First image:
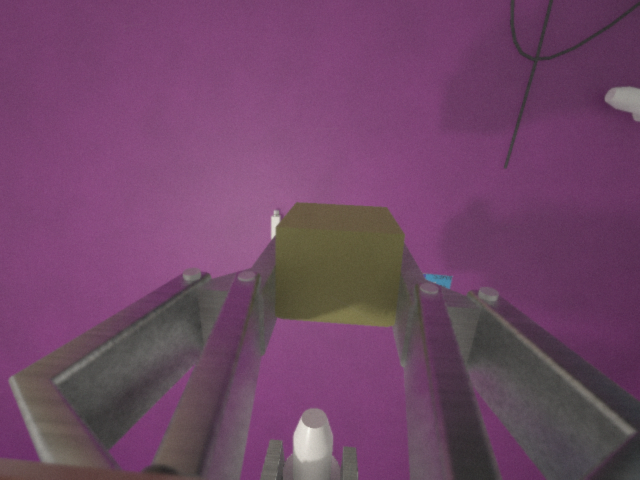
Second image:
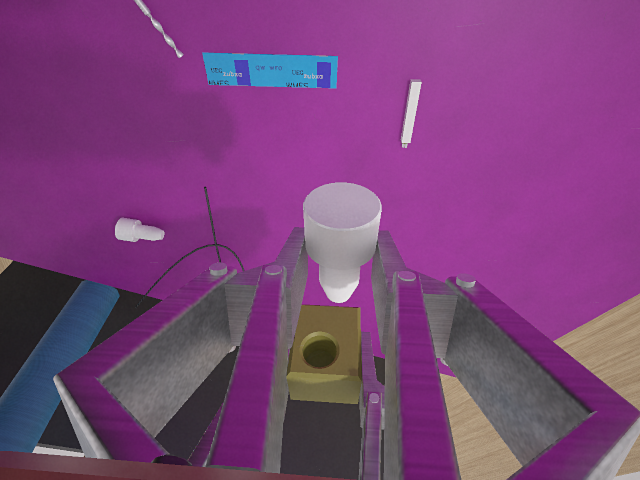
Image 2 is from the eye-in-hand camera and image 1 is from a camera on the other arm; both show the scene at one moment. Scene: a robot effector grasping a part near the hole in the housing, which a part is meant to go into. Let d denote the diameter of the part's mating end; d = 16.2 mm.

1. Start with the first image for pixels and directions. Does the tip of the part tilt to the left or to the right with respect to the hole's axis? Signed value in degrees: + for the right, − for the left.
0

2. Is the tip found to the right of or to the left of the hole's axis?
Left

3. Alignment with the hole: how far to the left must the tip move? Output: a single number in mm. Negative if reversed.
-8.8

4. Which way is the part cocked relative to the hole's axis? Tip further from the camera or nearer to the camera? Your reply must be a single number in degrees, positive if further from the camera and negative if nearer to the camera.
0
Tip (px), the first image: (314, 417)
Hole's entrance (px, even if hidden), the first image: (343, 305)
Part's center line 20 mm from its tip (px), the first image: (312, 456)
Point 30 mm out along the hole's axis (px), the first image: (339, 375)
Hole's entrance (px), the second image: (319, 349)
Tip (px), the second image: (338, 292)
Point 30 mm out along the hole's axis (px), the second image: (318, 317)
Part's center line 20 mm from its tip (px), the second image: (339, 260)
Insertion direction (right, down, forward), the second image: [0.01, 0.72, 0.69]
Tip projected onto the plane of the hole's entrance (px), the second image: (336, 351)
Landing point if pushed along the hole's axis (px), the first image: (319, 304)
